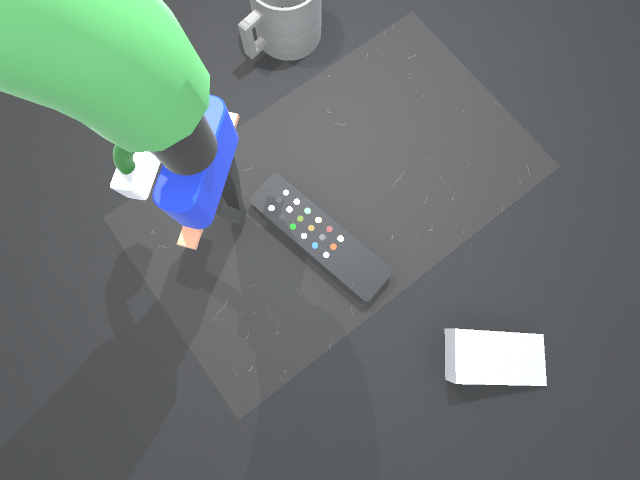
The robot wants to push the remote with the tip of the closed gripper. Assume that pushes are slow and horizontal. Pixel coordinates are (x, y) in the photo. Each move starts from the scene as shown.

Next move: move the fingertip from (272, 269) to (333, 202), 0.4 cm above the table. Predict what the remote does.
It slides, and turns clockwise by about 45° (seen from above).

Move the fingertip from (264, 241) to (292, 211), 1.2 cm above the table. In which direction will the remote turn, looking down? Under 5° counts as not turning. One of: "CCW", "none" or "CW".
CW

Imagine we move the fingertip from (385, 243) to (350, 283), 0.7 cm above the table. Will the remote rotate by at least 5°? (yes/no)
yes
